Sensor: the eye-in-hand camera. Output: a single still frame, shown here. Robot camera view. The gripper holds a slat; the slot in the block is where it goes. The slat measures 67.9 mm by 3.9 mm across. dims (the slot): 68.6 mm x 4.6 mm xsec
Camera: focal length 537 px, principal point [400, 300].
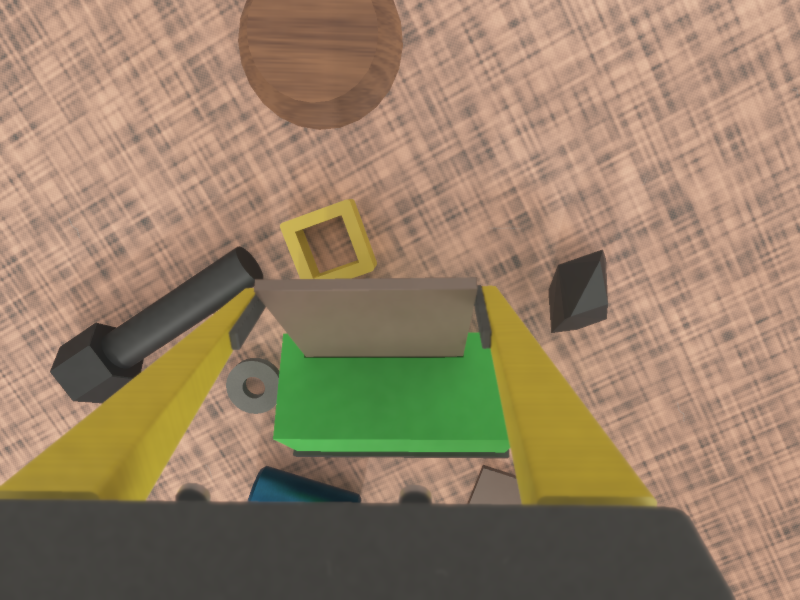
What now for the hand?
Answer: It's lined up and straight, so push it straight in.
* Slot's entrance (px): [383, 351]
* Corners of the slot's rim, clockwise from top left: [305, 347], [462, 346], [463, 356], [304, 357]
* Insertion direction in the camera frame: [0.05, 0.37, 0.93]
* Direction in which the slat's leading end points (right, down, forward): [0.05, 0.37, 0.93]
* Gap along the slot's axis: 0.2 mm
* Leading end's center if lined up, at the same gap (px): [383, 351]
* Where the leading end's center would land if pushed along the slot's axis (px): [384, 352]
